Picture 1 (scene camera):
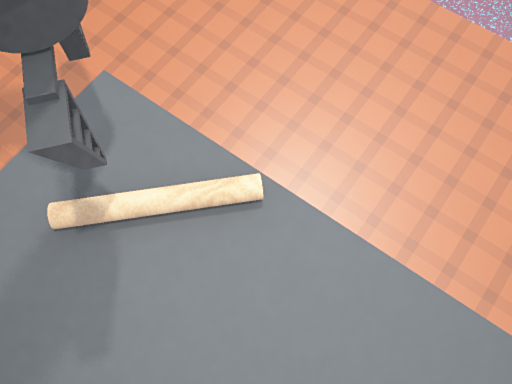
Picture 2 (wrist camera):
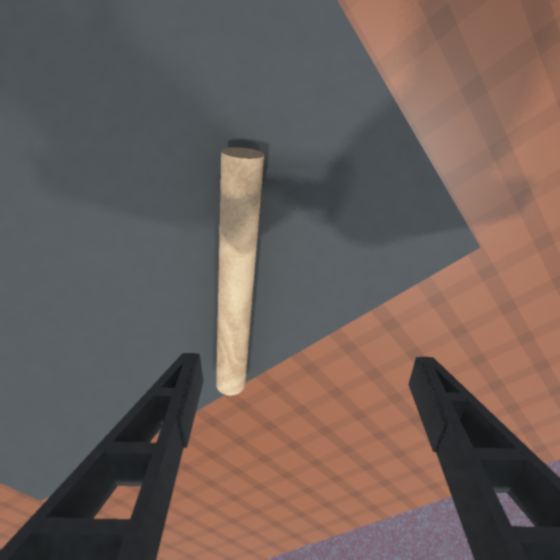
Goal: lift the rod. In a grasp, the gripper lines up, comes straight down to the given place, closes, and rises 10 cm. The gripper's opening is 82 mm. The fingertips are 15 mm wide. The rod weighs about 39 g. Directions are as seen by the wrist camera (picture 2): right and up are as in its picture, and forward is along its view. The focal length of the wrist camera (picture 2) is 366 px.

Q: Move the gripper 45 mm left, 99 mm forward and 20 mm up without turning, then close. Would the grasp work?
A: Yes
